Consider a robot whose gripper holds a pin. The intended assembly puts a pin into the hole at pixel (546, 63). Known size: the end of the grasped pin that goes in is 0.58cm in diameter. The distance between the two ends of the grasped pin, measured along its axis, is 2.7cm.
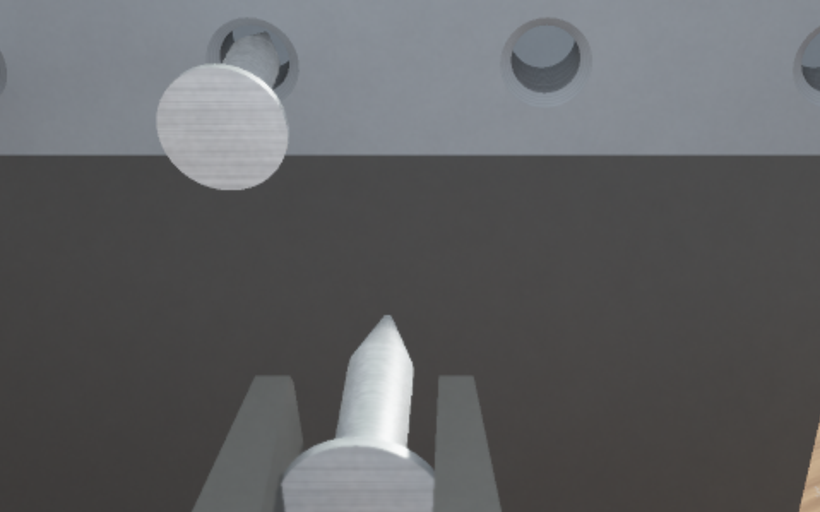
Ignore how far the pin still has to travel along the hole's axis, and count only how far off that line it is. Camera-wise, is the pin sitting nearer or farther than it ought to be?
farther
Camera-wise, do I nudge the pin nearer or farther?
nearer
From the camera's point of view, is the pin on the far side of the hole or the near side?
The far side
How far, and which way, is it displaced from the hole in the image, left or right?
15.8 mm left
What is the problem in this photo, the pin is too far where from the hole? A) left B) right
A
